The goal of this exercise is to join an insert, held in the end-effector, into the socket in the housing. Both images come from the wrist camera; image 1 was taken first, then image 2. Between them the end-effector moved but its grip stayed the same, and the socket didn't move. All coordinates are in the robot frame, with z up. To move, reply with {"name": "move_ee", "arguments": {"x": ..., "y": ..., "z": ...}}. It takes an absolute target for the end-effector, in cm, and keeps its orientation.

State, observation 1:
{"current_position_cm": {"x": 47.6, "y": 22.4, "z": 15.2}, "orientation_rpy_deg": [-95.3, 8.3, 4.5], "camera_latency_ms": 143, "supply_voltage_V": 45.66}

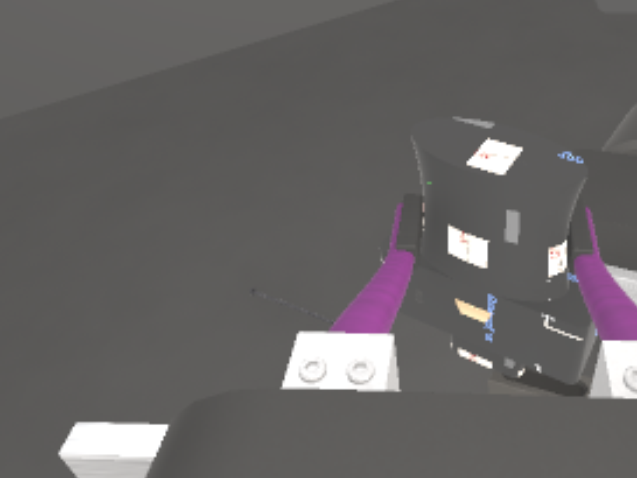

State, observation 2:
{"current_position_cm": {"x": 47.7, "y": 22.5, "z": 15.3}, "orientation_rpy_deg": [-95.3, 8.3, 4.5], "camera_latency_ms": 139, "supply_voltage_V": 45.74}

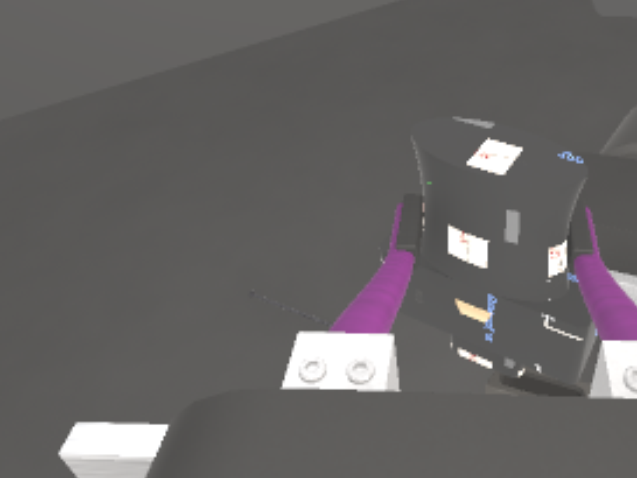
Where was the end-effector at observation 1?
{"x": 47.6, "y": 22.4, "z": 15.2}

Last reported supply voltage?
45.74 V
